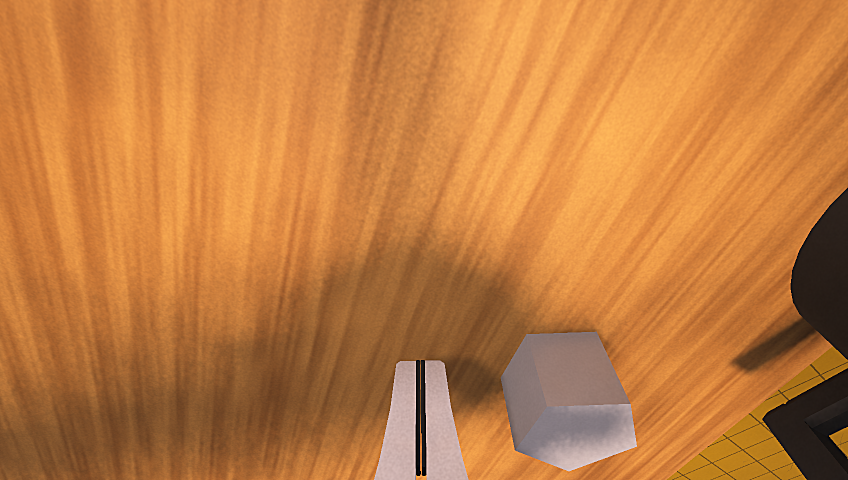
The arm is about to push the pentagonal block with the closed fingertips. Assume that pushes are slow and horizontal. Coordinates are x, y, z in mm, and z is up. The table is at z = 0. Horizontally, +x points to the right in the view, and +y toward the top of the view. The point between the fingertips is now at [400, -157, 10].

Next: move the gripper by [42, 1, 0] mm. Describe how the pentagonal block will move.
It slides, and turns clockwise by about 35° (seen from above).

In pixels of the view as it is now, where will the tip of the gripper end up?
[561, 361]

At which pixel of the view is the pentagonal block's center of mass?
[566, 398]

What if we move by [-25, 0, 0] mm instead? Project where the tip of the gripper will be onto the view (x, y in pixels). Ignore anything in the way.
[336, 366]
